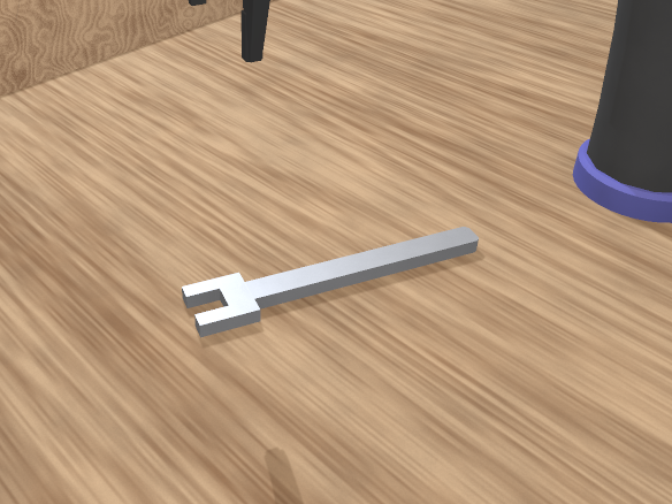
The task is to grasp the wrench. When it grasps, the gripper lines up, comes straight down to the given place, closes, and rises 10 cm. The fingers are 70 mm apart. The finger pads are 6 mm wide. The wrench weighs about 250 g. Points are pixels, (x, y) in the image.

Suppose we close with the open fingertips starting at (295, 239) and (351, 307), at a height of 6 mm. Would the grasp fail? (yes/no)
no
